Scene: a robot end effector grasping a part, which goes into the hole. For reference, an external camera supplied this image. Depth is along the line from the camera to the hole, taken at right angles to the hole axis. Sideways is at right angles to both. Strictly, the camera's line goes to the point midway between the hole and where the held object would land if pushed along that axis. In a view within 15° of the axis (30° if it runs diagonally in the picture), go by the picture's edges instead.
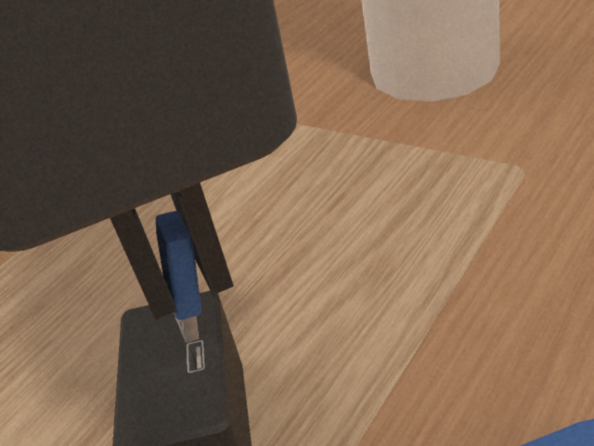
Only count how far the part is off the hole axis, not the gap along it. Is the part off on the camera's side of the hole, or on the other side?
the other side
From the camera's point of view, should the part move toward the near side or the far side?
Toward the near side.
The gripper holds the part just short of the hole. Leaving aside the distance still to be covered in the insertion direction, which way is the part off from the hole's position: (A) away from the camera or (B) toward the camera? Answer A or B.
A
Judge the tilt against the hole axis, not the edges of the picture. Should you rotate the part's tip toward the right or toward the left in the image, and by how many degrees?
Toward the right, 9°
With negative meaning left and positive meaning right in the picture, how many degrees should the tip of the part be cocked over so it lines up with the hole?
9°
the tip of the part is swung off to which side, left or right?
left
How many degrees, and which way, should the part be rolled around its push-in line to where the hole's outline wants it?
15° clockwise.
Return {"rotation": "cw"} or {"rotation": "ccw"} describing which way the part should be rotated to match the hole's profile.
{"rotation": "cw"}
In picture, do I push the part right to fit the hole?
No
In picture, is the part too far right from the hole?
Yes
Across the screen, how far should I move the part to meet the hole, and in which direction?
1 mm to the left
